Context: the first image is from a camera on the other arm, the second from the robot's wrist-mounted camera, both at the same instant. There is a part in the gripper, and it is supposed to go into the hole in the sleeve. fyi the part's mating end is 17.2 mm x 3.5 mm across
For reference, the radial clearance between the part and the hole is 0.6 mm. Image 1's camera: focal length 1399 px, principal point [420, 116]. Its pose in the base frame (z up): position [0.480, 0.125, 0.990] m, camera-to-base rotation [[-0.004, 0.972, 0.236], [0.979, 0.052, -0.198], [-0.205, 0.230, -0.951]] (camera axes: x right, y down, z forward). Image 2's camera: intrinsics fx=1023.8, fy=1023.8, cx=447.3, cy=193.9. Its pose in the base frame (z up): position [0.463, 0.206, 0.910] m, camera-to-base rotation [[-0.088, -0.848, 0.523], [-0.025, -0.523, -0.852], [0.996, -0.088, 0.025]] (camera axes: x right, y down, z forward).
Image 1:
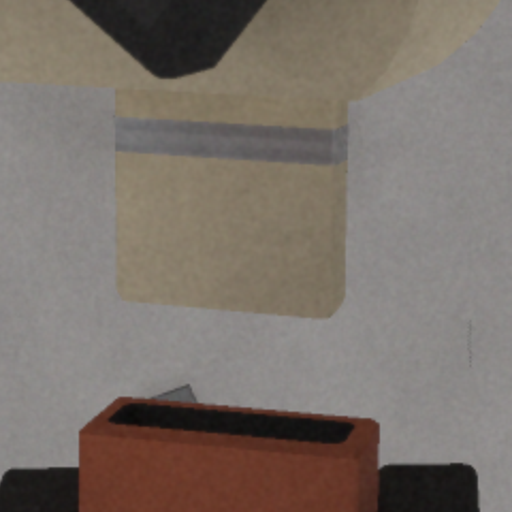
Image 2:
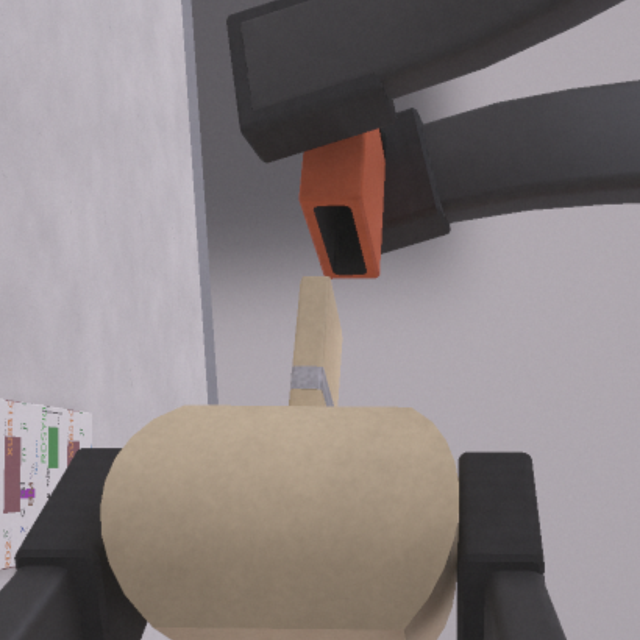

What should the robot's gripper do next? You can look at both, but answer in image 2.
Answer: Turn the part 3° counterclockwise, as seen from its back end. Move the part 1.7 mm right and 1.1 mm towards the camera. Then guide it straight in.
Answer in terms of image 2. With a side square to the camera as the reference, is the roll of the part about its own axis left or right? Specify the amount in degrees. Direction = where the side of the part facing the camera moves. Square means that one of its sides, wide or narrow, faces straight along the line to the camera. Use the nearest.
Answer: 8° left
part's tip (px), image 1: [230, 304]
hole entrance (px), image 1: [231, 422]
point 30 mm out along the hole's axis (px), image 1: [233, 21]
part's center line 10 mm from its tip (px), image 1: [230, 173]
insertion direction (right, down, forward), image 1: [-0.02, 0.99, 0.14]
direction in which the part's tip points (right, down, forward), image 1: [-0.02, 0.99, 0.14]
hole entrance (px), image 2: [341, 242]
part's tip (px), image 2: [323, 306]
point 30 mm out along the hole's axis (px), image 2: [324, 476]
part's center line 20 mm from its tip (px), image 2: [310, 466]
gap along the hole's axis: 8.6 mm
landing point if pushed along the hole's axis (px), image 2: [327, 245]
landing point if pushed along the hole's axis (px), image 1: [229, 413]
